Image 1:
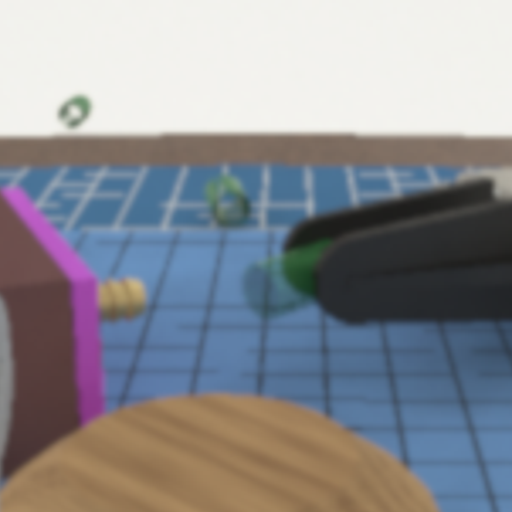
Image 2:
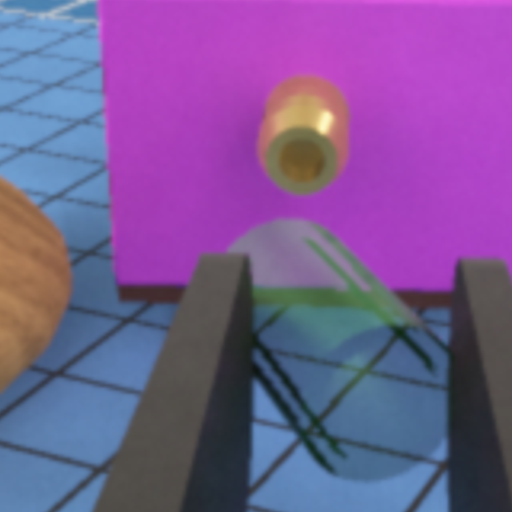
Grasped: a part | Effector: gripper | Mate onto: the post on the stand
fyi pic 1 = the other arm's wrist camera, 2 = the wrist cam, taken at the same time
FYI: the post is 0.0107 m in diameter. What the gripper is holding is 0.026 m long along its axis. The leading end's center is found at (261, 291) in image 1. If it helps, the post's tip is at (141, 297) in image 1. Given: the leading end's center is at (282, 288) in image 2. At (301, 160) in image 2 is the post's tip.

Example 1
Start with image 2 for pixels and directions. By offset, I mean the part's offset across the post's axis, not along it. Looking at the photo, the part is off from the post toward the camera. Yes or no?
No
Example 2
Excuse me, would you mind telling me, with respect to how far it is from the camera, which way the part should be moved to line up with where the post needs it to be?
Nearer the camera
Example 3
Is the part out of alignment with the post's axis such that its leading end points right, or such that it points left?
left
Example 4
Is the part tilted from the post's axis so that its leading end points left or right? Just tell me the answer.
left
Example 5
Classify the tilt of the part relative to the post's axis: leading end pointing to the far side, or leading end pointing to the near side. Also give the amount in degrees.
far side, 4°
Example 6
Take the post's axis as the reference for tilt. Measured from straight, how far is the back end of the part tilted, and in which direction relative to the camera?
4°, toward the camera
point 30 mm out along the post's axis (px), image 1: (257, 282)
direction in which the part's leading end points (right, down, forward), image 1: [-0.74, 0.28, -0.61]
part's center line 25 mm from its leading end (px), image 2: (377, 400)
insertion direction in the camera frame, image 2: [0.00, -0.47, 0.88]
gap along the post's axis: 31 mm
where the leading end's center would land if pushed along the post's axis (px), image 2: (295, 179)
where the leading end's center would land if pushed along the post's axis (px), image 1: (142, 307)
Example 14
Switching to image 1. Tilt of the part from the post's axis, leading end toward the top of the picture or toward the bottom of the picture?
down
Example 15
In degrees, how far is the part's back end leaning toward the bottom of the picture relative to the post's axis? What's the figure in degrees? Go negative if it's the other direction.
-8
